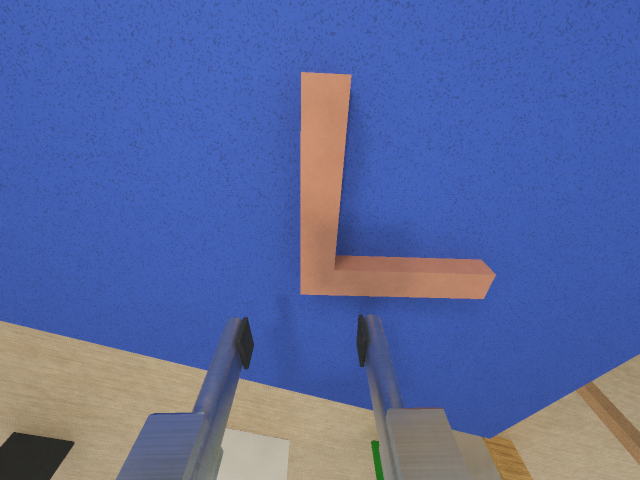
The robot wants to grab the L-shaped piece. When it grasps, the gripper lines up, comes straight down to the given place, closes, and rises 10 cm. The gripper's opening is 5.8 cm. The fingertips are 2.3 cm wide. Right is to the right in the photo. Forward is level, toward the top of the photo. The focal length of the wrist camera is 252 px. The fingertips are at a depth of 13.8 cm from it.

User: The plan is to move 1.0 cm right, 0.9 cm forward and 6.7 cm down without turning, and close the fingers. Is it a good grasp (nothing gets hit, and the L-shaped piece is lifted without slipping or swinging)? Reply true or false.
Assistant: false
